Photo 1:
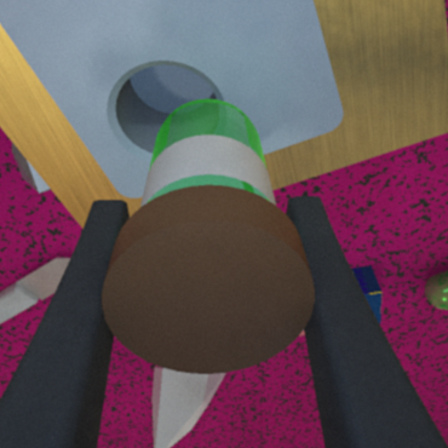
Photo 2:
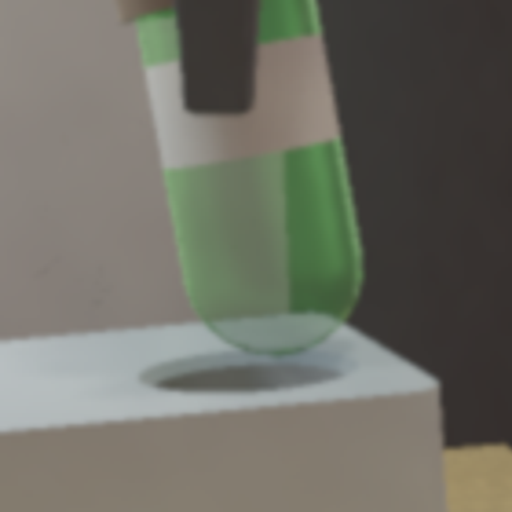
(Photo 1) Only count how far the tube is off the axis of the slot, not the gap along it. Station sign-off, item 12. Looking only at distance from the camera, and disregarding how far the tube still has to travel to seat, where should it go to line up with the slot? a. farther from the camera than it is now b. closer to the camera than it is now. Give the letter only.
b
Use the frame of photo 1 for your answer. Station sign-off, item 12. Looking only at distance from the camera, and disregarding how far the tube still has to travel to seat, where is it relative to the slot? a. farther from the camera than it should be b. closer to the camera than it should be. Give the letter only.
a
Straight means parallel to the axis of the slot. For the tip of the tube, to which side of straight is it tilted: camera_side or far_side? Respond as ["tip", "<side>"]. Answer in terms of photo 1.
["tip", "far_side"]
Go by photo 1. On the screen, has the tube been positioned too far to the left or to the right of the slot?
It has been positioned too far to the right.
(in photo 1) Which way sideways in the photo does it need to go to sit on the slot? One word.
left
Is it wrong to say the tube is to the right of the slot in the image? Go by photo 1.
No
